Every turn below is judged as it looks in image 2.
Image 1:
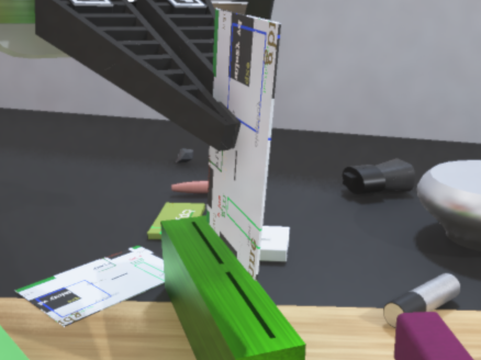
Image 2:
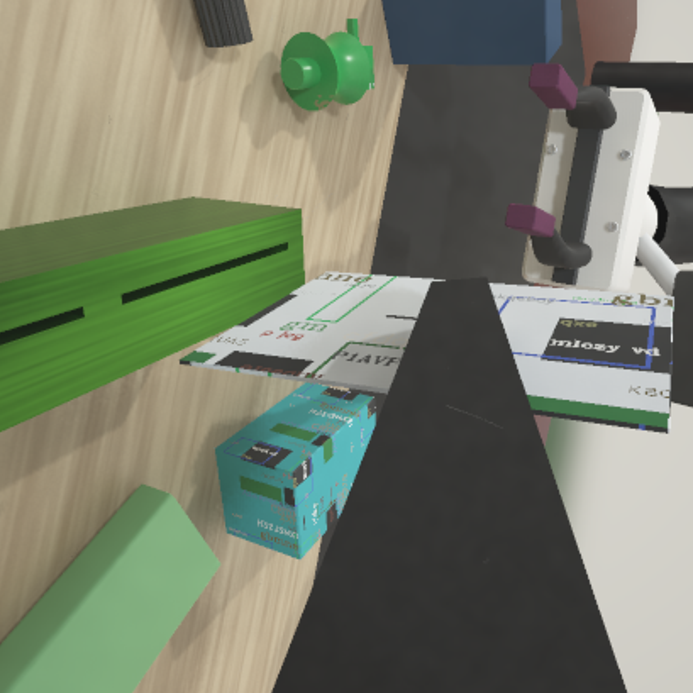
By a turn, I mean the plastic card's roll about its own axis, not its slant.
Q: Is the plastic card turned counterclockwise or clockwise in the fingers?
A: Clockwise
